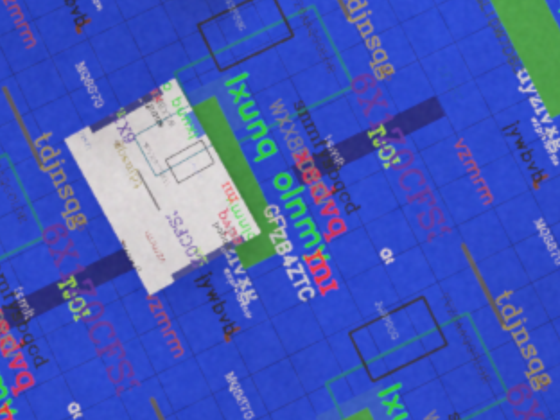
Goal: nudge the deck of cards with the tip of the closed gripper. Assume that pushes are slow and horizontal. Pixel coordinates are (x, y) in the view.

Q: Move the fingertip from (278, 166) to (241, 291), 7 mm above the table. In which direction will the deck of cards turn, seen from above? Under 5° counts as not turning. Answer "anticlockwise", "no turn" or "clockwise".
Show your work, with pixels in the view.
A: In the view, it goes mostly down.
The center of mass is at (164, 186).
The push's line passes right of the center of mass.
Pushing down, right of the center of mass, turns it clockwise.
Answer: clockwise
